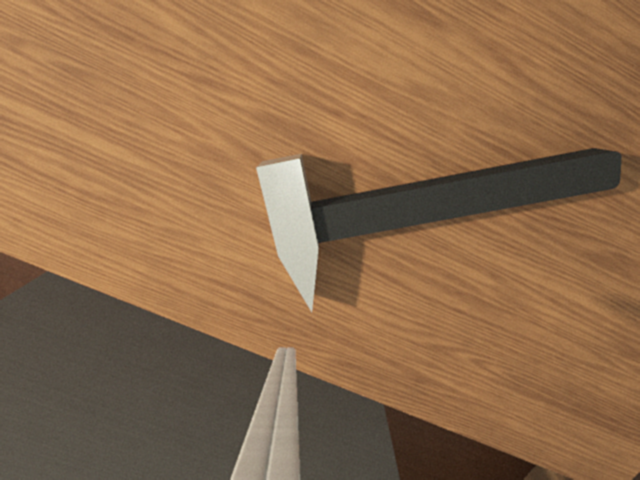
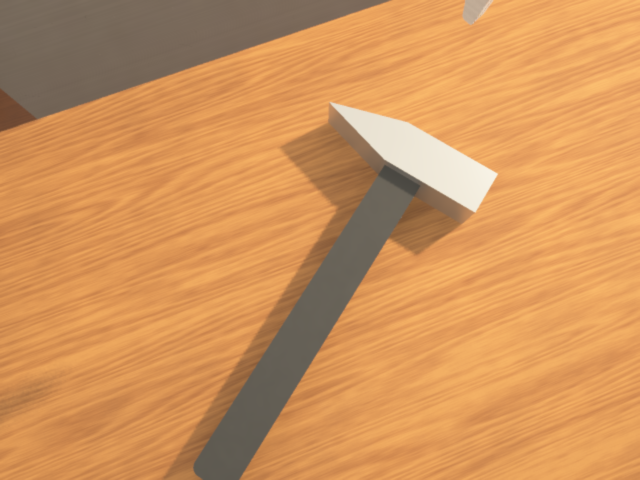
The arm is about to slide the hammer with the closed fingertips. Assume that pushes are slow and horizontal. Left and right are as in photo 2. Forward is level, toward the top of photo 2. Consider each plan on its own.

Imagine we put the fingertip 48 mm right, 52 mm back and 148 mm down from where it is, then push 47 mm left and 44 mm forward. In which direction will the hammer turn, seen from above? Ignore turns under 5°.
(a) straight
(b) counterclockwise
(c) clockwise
a

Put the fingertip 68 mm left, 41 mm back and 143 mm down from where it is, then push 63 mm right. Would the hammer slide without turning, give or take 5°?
No.

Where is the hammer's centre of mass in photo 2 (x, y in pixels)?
(406, 180)
